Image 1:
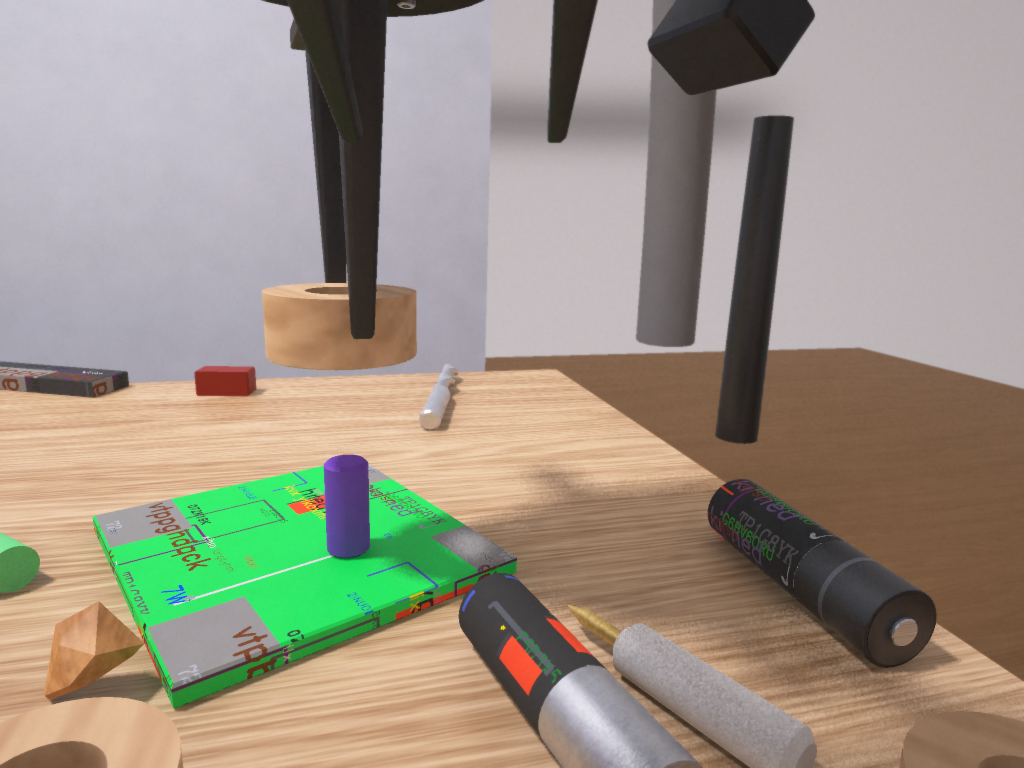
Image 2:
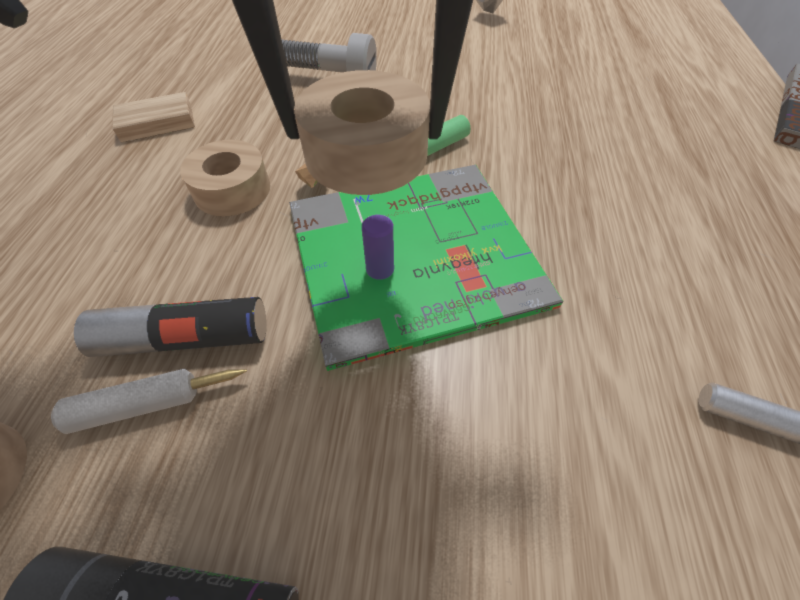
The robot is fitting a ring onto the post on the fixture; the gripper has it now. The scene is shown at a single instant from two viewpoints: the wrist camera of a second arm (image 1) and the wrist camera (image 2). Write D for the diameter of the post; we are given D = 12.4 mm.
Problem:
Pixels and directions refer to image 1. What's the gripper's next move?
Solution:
It's lined up and straight, so slide it straight on.
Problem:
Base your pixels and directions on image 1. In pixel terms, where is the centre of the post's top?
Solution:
(346, 460)
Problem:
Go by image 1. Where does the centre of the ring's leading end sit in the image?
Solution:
(343, 354)
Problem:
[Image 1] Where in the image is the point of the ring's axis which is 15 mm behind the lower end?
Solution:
(341, 298)
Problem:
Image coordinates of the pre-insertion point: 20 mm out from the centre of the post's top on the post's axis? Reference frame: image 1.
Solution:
(343, 392)
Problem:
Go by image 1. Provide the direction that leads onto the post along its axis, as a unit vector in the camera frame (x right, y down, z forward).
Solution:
[-0.03, 0.97, 0.24]
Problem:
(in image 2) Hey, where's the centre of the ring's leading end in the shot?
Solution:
(366, 154)
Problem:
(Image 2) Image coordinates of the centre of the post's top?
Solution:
(377, 224)
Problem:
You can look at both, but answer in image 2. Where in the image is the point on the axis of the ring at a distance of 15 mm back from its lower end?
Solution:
(363, 111)
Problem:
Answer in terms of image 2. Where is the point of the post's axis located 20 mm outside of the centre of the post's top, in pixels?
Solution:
(374, 182)
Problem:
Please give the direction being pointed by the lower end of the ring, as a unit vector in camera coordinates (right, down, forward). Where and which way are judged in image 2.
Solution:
[0.00, 0.58, 0.81]
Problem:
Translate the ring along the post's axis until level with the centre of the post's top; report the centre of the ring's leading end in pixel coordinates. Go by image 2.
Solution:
(371, 223)
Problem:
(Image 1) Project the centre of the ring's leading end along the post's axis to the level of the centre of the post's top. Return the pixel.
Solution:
(346, 463)
